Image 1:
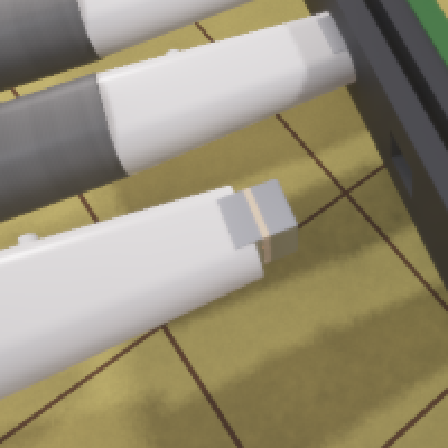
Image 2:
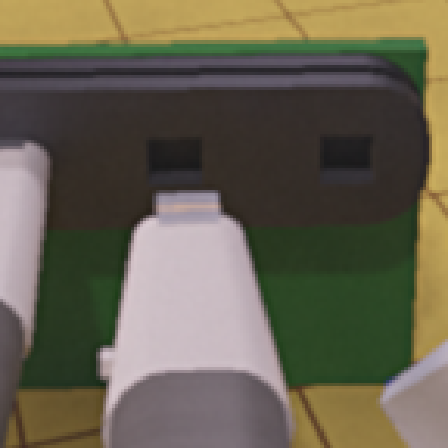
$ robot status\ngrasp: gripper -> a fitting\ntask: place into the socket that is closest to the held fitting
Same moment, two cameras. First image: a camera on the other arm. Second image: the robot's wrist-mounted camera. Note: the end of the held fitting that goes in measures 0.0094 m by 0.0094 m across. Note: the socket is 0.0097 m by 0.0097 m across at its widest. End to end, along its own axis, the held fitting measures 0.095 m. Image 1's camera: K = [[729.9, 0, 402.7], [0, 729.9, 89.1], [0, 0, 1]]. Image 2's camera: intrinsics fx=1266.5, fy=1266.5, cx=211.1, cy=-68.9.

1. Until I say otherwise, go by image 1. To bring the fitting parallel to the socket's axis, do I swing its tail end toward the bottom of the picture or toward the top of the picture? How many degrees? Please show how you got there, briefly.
Tip at (287, 214)
30 mm back along its center line: (102, 283)
If it were straight, that would be at (107, 285)
The difference has a component of 3.6 px toward the top of the picture
At about 6.45 px/mm, that's 3.6 / 6.45 = 0.6 mm
Its tail end leans asin(0.6 / 30) = 1° that way, so its tip points toward the bottom of the picture
=> down, 1 deg
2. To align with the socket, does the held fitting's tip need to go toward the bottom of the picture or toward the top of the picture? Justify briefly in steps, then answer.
Tip at (287, 214), socket at (401, 164)
Gap along the axis ≈ 22.0 mm
Pushed straight in, it lands at (407, 168)
Its miss has a component of 5.2 px toward the bottom of the picture
Scale that way ≈ 5.66 px/mm
Offset = 5.2 / 5.66 = 0.9 mm
=> up
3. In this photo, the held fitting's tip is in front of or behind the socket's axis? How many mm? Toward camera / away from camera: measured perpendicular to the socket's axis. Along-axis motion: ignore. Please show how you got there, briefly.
Image 1: tip at (287, 214), socket at (401, 164)
Image 2: tip at (187, 219), socket at (174, 161)
Let g be the gap along the axis, d the offset away from image 1's camera, and s the offset downward in image 1
s ≈ 0.9 mm
In image 1 it looks 20.8 mm out along the axis: 0.98 g + 0.19 d = 20.8
In image 2 it looks 8.9 mm out along the axis: 0.53 g + 0.78 d + 0.34 s = 8.9
Solving: g = 22.0 mm, d = -3.9 mm
=> in front, 3.9 mm
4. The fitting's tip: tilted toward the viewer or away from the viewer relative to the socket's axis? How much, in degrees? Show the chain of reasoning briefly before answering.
If it were straight, the fitting would be seen about 88° from end-on
It's seen about 81° from end-on
Its tail end leans 88 - 81 = 7° toward the viewer, so its tip points away from the viewer
=> away, 7 deg
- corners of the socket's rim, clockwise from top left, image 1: (390, 129), (412, 173), (412, 199), (391, 157)
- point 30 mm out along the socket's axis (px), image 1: (240, 227)
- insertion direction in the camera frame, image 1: [0.91, -0.33, 0.23]
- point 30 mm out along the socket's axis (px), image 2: (169, 267)
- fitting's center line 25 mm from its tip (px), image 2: (191, 303)
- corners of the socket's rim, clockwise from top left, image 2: (145, 138), (201, 137), (202, 185), (147, 185)
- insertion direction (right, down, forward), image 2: [0.00, -0.37, 0.93]
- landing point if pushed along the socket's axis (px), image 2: (189, 146)
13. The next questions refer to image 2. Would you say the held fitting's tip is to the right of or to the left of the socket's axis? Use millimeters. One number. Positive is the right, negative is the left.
2.5
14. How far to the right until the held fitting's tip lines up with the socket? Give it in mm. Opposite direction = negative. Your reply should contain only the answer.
-2.5
